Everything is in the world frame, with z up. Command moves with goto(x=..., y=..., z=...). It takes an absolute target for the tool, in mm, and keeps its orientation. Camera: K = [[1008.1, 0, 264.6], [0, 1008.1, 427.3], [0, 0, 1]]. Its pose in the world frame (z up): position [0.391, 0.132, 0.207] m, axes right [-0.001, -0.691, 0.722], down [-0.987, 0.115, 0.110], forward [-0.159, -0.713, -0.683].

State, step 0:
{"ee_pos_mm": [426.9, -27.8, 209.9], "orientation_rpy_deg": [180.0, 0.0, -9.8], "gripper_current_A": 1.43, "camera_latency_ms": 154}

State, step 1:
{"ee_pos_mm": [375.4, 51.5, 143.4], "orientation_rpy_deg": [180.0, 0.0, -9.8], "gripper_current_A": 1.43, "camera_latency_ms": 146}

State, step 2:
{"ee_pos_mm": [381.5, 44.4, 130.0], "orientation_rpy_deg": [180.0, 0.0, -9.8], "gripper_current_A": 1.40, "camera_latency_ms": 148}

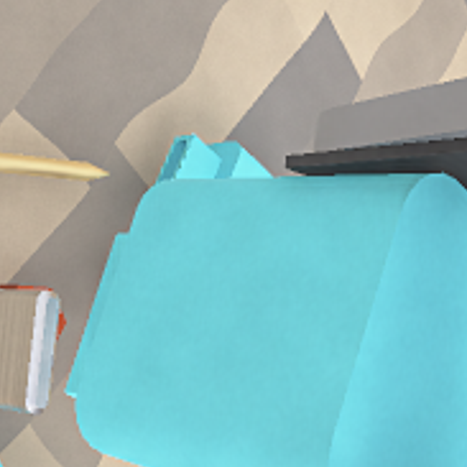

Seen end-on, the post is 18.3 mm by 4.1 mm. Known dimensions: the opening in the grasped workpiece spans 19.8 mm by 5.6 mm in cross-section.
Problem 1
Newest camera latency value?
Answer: 148 ms
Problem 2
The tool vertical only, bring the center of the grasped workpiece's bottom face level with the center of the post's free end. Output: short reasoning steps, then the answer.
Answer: Now at [381.5, 44.4, 130.0]
Move by [0.0, 0.0, -11.0]
x: 381.5 + 0.0 = 381.5
y: 44.4 + 0.0 = 44.4
z: 130.0 - 11.0 = 119.0
=> goto(x=381.5, y=44.4, z=119.0)
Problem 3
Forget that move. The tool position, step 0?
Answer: [426.9, -27.8, 209.9]
